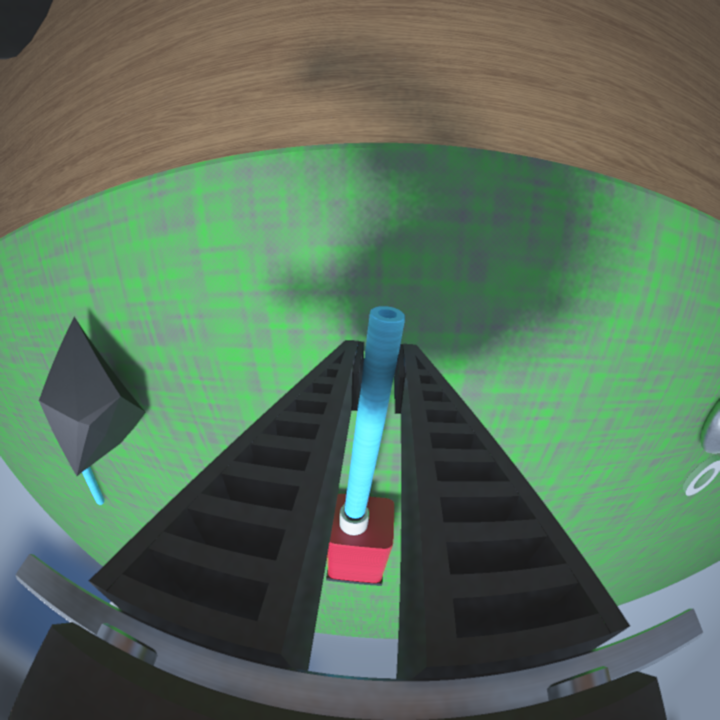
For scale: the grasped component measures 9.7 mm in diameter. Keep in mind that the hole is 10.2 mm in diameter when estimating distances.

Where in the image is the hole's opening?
(354, 512)
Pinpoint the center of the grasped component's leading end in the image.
(355, 509)
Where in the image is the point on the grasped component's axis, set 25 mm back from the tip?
(360, 480)
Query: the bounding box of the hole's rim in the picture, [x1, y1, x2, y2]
[344, 504, 364, 520]
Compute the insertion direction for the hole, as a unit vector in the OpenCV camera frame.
[-0.06, 0.84, 0.53]
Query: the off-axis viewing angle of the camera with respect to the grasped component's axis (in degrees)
30
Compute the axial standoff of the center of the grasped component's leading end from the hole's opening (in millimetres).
8
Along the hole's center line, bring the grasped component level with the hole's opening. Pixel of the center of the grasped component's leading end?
(354, 517)
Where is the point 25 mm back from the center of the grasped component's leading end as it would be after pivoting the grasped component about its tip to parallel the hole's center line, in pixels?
(358, 478)
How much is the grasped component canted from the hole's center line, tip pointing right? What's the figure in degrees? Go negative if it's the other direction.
-2
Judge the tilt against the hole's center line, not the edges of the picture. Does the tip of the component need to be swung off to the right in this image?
Yes.
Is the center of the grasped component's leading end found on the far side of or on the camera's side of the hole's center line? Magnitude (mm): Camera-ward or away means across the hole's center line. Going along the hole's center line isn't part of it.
3 mm to the camera's side
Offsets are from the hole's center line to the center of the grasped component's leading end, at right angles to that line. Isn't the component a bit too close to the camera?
Yes
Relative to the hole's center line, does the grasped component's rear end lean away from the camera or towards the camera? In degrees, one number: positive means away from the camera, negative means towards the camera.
-2
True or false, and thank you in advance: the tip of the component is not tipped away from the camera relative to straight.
False
